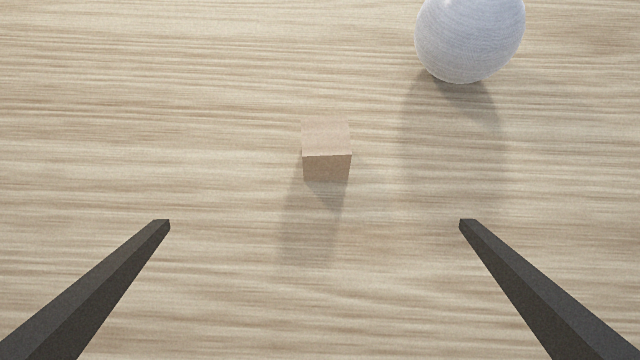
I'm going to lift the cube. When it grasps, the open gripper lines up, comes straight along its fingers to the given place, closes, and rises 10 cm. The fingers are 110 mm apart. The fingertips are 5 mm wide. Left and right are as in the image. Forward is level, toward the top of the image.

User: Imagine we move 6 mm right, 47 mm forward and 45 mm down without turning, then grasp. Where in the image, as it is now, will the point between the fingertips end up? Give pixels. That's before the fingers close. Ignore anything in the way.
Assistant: [326, 176]

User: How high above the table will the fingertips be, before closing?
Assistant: 21 mm

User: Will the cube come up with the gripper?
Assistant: No

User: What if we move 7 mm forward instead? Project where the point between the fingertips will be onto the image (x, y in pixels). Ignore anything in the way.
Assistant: [315, 206]

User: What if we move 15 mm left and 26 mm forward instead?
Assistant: [280, 164]
